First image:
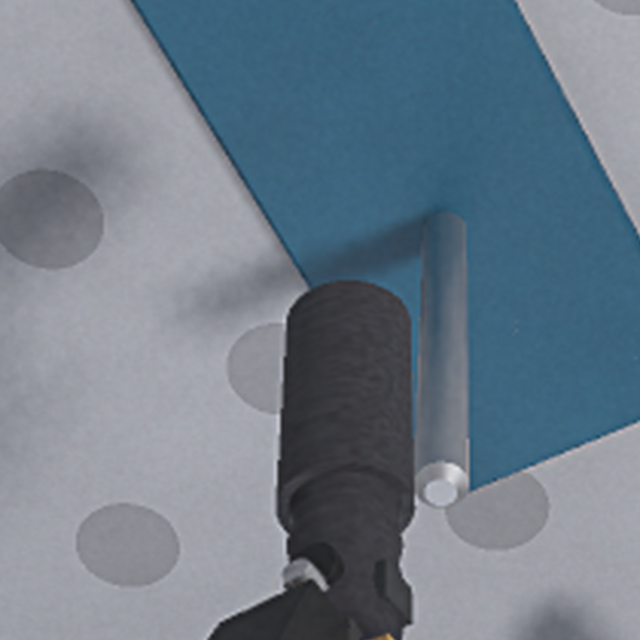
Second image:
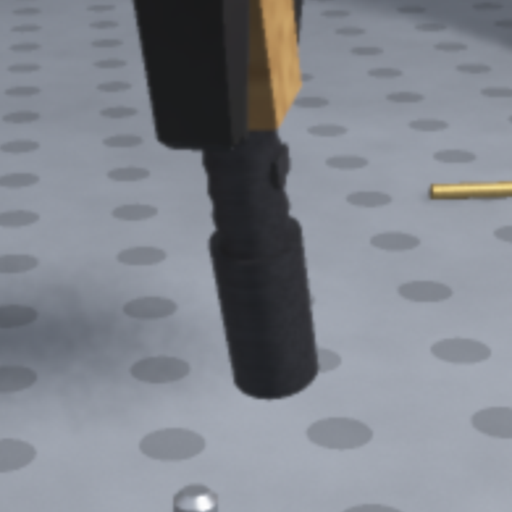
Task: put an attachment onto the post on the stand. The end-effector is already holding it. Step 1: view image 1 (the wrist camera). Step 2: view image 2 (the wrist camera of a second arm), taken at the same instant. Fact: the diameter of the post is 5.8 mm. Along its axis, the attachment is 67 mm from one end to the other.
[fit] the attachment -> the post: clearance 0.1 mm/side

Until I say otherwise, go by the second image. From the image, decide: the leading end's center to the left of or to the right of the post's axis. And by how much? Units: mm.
10.6 mm right
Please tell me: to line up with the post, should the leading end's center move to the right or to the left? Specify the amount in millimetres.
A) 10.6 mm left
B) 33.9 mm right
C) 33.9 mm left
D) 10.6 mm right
A
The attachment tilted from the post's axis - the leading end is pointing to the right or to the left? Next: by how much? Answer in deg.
8° right
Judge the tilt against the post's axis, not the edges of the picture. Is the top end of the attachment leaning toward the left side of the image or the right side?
Left side
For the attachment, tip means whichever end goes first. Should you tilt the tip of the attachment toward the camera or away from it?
toward
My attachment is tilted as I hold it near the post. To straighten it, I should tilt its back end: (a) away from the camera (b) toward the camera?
a
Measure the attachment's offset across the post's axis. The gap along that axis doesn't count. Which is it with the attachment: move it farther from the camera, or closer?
Move it closer to the camera, 22.7 mm.
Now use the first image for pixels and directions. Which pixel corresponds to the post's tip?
[440, 492]
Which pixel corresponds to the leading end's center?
[348, 322]
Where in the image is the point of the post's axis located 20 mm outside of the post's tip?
[438, 630]
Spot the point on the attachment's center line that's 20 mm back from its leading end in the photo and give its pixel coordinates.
[345, 494]
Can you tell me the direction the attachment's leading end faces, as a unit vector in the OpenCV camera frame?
[-0.04, -0.59, 0.81]
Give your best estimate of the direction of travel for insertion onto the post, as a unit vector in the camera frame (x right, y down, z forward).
[0.00, -0.38, 0.93]
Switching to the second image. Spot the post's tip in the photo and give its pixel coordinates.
[195, 490]
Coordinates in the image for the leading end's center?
[276, 373]
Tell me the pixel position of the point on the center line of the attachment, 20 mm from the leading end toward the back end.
[256, 247]
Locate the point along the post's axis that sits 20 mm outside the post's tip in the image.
[191, 343]
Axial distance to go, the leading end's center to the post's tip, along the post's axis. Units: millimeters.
5.0 mm
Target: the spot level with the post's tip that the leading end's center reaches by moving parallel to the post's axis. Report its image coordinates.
[275, 406]
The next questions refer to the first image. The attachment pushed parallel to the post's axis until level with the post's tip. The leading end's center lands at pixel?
[351, 294]
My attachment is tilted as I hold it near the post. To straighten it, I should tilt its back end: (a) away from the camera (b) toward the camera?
b
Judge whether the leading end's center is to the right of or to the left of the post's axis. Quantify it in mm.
10.1 mm left
